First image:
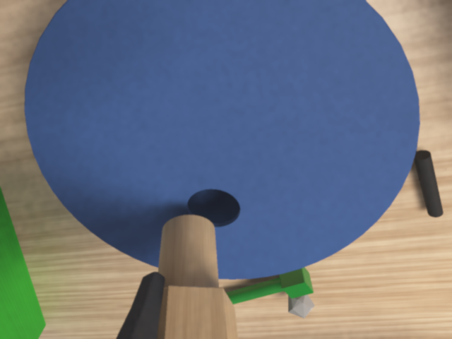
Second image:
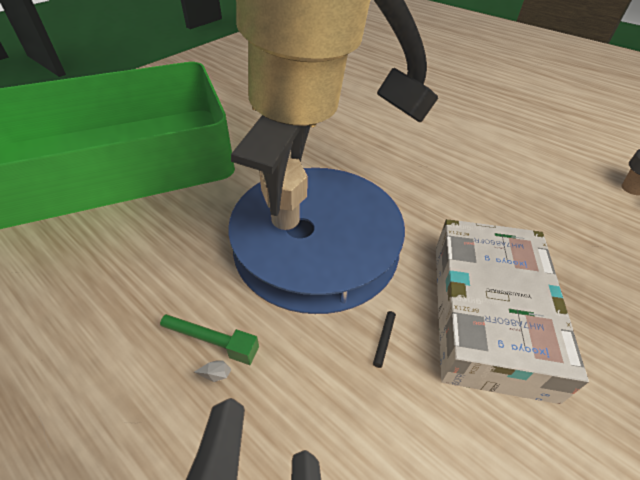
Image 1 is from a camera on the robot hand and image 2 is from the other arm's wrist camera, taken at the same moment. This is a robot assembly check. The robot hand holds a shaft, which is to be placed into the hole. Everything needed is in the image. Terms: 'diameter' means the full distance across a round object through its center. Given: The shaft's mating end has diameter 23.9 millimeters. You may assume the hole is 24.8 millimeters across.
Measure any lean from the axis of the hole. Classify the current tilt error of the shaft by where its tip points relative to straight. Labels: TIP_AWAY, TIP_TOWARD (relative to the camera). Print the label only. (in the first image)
TIP_TOWARD
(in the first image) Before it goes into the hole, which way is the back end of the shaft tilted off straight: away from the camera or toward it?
The back end is tilted 3° away from the camera.
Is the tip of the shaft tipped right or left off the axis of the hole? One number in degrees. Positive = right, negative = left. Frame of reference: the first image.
-9
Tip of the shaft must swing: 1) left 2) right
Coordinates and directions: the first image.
2
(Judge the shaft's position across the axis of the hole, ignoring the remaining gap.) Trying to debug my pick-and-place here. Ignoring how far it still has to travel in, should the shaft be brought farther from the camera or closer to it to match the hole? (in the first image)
Closer
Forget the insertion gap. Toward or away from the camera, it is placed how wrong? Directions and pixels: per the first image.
Too far away from the camera
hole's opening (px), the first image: [213, 209]
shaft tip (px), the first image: [188, 231]
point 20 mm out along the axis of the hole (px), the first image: [209, 245]
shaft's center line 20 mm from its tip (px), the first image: [188, 273]
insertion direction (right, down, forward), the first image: [0.06, -0.60, 0.80]
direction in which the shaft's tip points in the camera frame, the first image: [-0.08, -0.66, 0.74]
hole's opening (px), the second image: [300, 227]
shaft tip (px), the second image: [285, 218]
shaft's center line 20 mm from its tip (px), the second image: [284, 203]
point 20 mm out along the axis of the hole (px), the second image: [299, 210]
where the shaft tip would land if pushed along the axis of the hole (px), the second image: [285, 224]
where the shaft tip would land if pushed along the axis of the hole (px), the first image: [191, 219]
